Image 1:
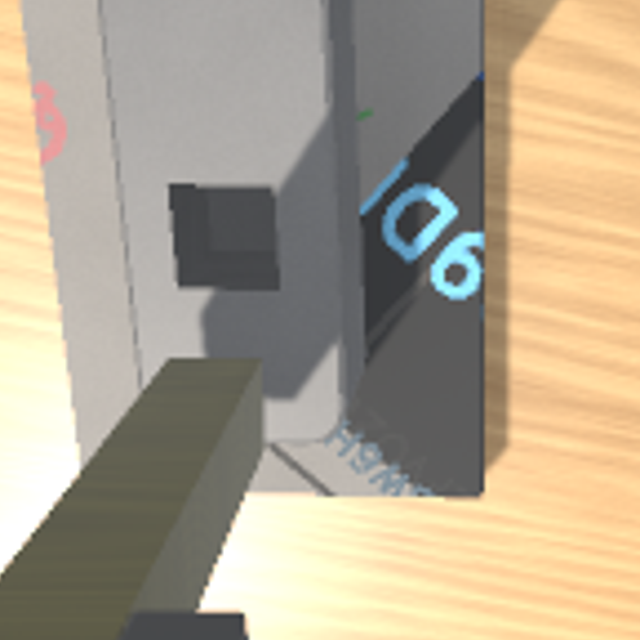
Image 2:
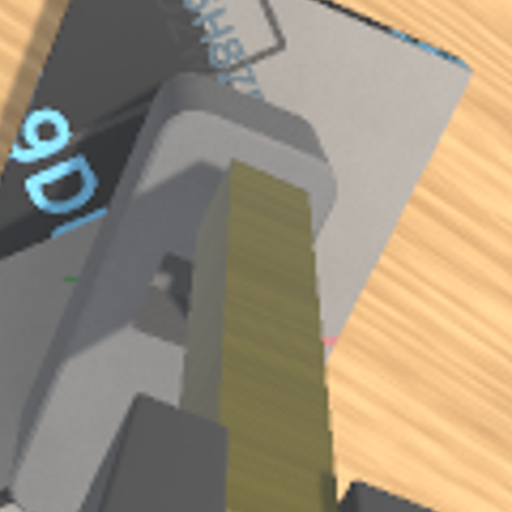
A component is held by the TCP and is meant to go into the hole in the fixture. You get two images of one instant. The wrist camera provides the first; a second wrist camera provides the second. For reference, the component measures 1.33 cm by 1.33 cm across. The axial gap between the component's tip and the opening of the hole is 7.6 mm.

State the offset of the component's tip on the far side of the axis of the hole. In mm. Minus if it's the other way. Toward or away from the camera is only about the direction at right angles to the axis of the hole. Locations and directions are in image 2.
-18

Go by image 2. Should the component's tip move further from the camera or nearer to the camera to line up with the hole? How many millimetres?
Further, 18 mm

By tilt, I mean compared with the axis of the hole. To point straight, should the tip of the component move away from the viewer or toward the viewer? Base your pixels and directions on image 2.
away

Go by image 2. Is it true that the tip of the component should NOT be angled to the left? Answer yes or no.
no

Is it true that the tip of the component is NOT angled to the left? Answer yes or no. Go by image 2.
yes
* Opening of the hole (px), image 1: (224, 238)
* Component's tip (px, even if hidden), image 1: (218, 402)
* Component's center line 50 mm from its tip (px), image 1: (147, 525)
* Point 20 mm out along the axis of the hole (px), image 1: (192, 274)
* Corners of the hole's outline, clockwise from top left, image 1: (167, 184), (273, 185), (280, 290), (177, 289)
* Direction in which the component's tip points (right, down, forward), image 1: [-0.04, -0.35, 0.94]
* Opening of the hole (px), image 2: (190, 306)
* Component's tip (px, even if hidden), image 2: (252, 209)
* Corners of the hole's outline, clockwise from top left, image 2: (166, 251), (249, 283), (213, 358), (131, 328)
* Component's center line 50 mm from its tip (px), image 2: (251, 357)
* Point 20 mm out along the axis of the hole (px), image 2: (195, 357)
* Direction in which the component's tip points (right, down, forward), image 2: [0.00, -0.44, 0.90]
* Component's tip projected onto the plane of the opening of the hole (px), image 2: (249, 193)
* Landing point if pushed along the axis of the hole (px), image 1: (229, 384)

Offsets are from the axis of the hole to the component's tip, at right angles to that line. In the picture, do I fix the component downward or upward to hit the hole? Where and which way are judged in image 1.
Fix it upward in the picture.
